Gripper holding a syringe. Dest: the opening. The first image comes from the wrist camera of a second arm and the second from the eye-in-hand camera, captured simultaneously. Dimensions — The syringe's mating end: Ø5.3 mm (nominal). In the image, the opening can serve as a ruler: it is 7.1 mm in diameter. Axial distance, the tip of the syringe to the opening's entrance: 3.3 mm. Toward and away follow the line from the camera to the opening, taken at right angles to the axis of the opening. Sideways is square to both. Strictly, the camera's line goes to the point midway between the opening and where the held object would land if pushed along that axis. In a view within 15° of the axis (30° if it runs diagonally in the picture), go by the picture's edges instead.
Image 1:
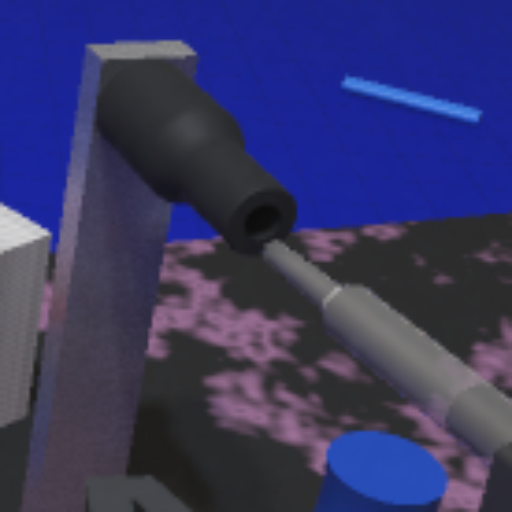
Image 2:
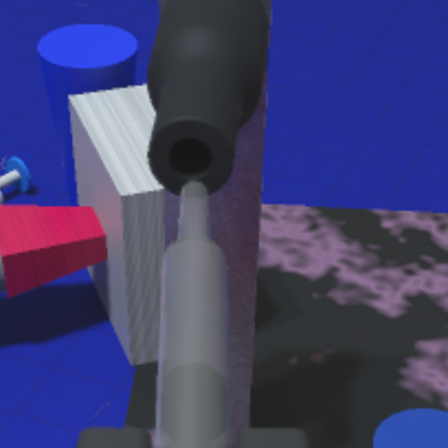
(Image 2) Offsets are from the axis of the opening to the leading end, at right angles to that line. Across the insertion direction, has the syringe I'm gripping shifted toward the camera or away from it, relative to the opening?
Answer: It has shifted away from the camera.

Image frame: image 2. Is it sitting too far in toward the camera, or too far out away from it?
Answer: Too far out away from it

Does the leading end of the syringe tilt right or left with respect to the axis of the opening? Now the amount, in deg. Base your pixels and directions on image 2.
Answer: Left, 5°

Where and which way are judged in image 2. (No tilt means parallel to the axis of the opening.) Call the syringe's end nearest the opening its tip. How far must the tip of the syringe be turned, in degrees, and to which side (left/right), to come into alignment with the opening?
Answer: 5 degrees, right

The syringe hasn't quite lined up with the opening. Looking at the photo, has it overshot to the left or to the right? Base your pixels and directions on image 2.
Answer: It has overshot to the right.

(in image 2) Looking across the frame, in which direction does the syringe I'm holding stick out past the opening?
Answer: To the right.

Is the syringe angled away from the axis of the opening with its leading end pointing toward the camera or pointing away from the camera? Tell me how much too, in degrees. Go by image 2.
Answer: Away, 2°

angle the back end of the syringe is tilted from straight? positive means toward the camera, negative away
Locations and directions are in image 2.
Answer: +2°
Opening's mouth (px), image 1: [262, 222]
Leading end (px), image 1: [272, 251]
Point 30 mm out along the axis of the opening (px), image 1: [357, 314]
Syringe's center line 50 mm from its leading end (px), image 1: [471, 411]
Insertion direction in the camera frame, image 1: [-0.31, -0.43, 0.85]
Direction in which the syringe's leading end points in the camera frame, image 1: [-0.39, -0.40, 0.83]
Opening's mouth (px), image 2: [190, 159]
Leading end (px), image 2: [194, 193]
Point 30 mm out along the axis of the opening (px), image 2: [170, 268]
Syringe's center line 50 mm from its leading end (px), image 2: [193, 391]
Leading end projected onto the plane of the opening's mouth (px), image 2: [196, 182]
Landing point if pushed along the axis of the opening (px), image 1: [263, 241]
